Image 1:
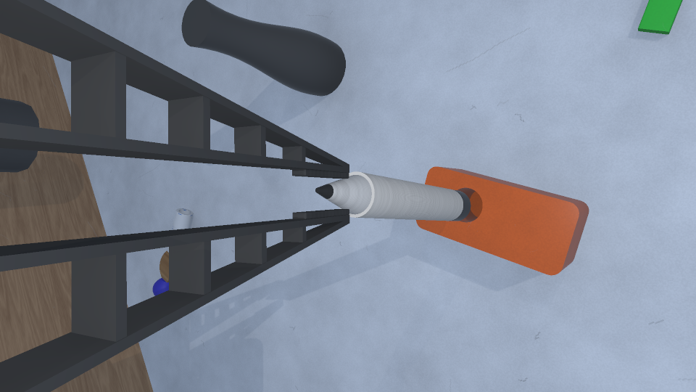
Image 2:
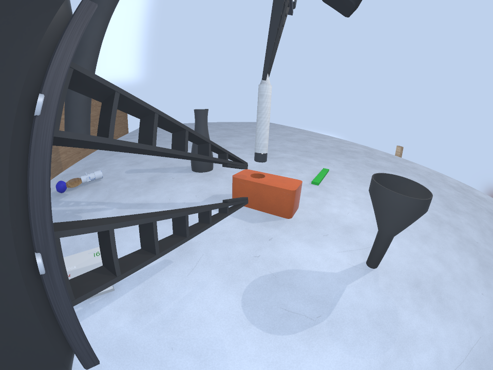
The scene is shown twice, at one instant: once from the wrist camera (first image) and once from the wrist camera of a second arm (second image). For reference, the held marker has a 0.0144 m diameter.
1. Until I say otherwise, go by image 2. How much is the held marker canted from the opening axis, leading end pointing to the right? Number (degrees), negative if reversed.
-1
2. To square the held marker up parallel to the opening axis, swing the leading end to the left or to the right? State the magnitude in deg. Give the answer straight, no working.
Right, 1°
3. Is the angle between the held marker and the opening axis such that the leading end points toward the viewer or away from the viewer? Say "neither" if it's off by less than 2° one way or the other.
Toward
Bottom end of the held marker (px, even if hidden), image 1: (456, 205)
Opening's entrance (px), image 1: (465, 205)
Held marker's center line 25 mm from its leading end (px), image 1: (434, 203)
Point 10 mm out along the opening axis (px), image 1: (458, 205)
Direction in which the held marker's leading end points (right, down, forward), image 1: [0.57, 0.07, 0.81]
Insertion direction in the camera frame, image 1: [0.58, 0.00, 0.81]
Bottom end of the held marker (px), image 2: (260, 161)
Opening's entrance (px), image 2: (257, 175)
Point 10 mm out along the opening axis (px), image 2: (258, 167)
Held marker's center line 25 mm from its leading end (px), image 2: (261, 139)
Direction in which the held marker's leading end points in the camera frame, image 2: [-0.06, 0.95, 0.29]
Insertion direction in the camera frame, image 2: [-0.03, 0.93, 0.36]
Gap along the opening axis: 17 mm
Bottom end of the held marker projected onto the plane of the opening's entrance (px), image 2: (259, 175)
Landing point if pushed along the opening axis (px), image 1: (469, 204)
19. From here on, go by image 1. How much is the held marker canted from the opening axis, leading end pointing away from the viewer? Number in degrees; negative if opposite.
1
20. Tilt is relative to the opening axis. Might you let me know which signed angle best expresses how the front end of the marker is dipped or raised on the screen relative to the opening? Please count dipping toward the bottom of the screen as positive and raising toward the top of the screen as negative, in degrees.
+4°
